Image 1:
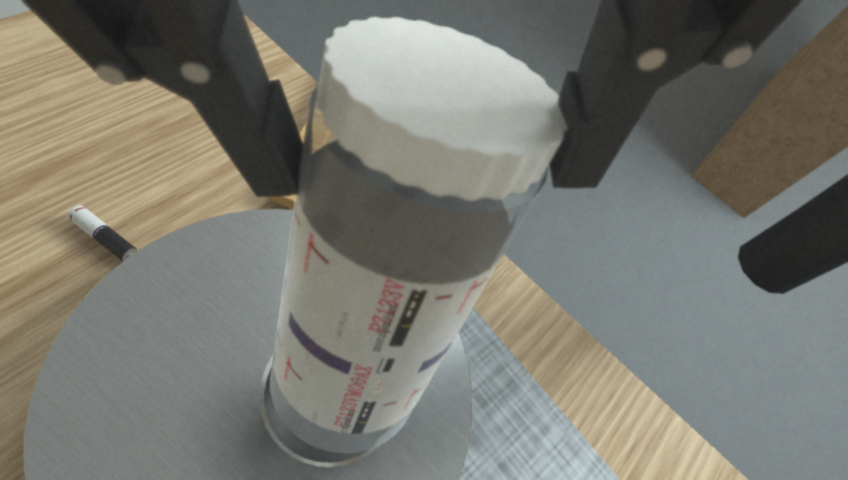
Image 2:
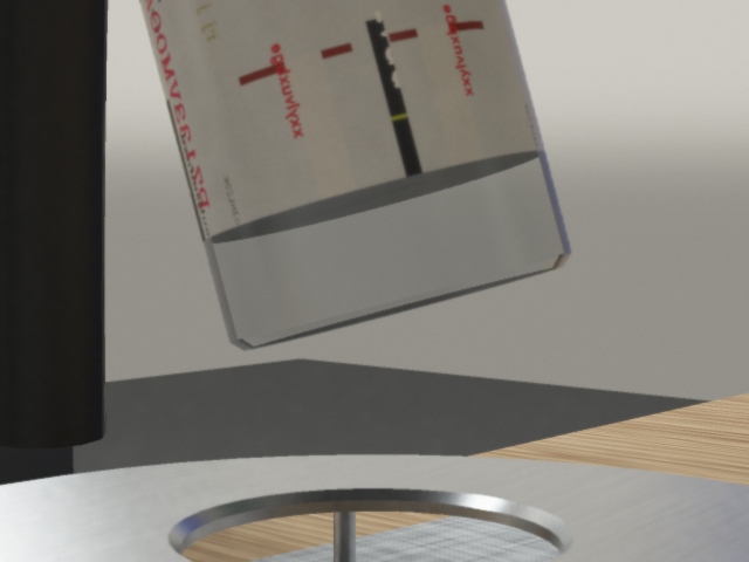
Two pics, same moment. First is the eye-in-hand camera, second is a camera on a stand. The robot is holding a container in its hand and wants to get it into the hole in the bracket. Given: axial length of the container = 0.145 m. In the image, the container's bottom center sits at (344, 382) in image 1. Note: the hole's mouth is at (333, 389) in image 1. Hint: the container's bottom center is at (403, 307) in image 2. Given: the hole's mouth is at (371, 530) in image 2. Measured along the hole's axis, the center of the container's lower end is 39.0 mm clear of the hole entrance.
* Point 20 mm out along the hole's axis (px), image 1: (336, 379)
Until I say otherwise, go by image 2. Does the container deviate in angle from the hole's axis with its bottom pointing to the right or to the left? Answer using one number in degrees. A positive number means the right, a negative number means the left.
15
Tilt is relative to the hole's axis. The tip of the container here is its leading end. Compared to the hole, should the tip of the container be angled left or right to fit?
Left.
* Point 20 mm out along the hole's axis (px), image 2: (371, 417)
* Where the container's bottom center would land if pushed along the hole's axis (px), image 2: (403, 526)
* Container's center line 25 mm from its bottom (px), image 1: (355, 351)
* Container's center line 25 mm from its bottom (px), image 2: (367, 170)
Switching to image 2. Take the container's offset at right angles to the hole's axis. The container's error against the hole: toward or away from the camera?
Away
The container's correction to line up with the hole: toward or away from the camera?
Toward
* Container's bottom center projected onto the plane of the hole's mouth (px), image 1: (338, 401)
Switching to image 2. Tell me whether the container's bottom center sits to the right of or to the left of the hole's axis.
Right
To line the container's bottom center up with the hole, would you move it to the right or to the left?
Left
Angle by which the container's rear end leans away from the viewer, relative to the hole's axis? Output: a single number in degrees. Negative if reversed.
3
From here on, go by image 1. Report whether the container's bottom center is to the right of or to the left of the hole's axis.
Right
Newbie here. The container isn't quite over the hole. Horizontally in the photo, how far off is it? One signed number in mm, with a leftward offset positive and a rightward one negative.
-2.6 mm
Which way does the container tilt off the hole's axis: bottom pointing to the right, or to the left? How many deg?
4 degrees left
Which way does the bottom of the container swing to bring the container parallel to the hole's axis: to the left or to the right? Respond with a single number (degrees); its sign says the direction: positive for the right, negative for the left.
4
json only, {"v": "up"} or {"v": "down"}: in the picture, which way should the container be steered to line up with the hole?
{"v": "up"}
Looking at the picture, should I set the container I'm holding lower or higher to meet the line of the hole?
higher
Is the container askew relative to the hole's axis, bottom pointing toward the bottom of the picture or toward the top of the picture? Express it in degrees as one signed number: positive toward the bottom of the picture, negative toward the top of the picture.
15
